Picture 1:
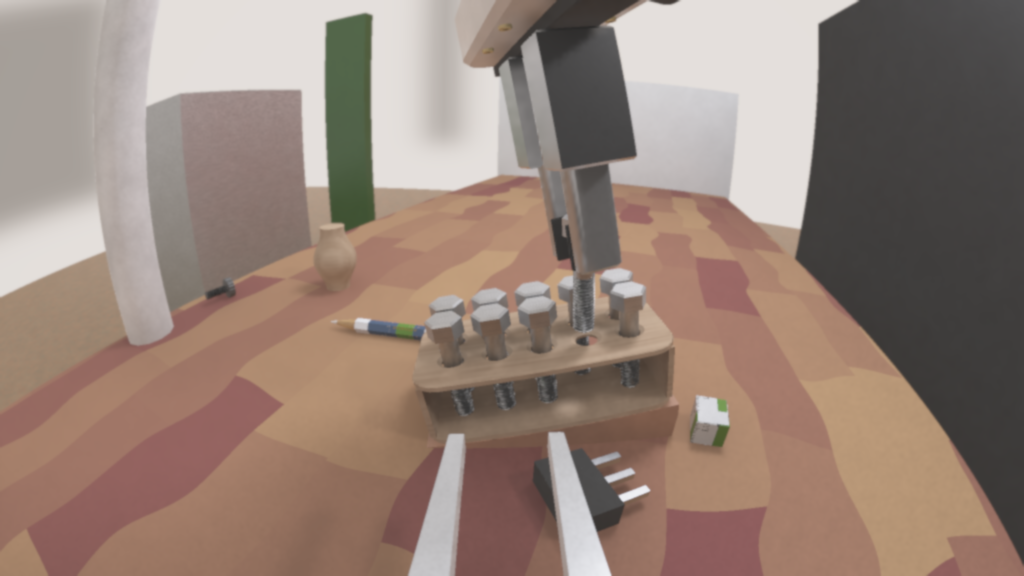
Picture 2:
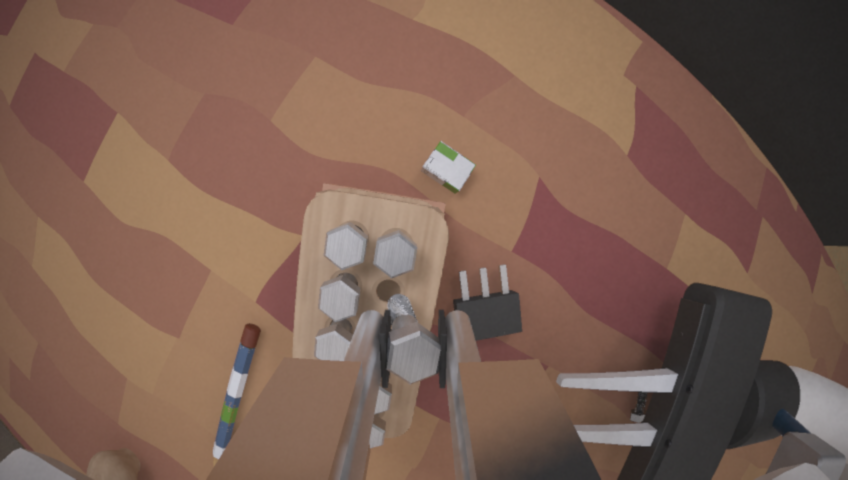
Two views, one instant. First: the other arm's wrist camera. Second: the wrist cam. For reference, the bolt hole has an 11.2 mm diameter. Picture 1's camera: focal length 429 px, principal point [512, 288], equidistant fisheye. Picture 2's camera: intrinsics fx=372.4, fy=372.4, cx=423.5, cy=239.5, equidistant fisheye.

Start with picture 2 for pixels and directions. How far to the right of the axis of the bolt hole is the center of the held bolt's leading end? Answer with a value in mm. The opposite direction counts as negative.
5
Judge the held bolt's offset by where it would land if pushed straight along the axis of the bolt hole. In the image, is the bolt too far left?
No
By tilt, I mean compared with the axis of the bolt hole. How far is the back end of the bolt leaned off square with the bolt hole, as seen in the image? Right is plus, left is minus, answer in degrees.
5°
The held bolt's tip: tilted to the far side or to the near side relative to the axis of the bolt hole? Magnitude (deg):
3° to the far side
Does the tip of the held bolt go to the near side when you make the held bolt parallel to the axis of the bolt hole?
yes
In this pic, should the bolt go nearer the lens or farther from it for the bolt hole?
Nearer
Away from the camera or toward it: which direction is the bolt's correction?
Toward the camera.
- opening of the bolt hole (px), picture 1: [586, 337]
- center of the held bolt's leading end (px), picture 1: [583, 327]
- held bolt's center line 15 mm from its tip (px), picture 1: [583, 299]
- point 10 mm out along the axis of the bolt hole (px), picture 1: [585, 319]
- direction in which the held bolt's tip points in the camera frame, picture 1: [0.07, 0.89, 0.45]
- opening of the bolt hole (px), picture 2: [388, 292]
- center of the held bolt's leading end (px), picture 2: [398, 304]
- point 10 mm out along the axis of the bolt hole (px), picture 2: [387, 299]
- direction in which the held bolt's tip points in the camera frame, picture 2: [-0.15, -0.13, 0.98]
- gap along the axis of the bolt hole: 9 mm
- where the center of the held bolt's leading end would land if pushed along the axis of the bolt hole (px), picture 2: [398, 297]
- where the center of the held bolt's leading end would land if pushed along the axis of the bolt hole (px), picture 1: [584, 343]
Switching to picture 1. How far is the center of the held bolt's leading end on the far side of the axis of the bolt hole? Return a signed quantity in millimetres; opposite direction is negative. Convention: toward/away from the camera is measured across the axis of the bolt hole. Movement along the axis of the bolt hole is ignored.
-5
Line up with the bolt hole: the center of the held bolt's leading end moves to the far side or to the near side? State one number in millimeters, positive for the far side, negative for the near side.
5
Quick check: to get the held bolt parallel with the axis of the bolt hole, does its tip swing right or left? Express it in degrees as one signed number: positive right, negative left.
5
